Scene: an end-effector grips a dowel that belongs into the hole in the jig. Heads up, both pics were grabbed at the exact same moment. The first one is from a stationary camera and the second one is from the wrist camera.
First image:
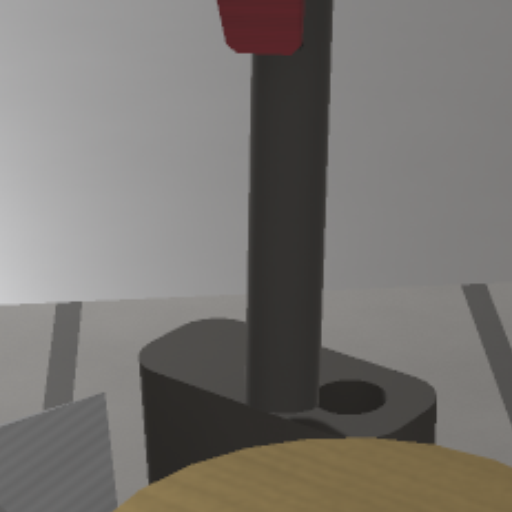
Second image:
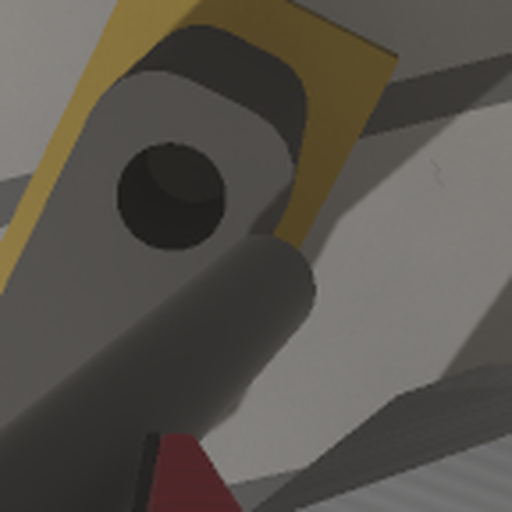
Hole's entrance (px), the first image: (349, 397)
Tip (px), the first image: (281, 402)
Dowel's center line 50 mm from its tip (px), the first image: (290, 82)
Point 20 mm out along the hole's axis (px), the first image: (349, 285)
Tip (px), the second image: (263, 287)
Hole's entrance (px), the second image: (171, 197)
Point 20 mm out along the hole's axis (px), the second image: (148, 238)
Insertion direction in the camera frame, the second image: [0.07, -0.19, 0.98]
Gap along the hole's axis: 3.8 mm
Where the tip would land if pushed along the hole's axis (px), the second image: (265, 278)
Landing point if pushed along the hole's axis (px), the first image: (282, 423)
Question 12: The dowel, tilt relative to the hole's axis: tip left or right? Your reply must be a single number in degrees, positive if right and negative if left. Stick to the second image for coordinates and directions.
+11
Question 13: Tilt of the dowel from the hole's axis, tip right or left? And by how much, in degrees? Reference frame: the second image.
Right, 11 deg
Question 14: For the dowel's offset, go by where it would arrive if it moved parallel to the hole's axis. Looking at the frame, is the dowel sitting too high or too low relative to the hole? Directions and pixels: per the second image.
Too low
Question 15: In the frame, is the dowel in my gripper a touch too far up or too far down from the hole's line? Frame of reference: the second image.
down
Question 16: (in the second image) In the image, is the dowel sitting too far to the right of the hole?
Yes
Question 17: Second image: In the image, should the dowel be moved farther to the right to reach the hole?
No
